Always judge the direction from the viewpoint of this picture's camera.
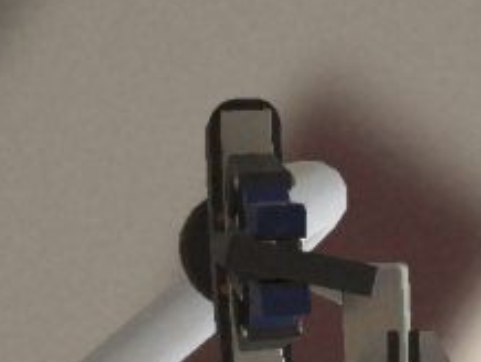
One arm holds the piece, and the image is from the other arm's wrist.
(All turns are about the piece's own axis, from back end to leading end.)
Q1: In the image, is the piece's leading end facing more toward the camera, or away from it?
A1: Toward
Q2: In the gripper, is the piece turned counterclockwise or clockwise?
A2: Clockwise
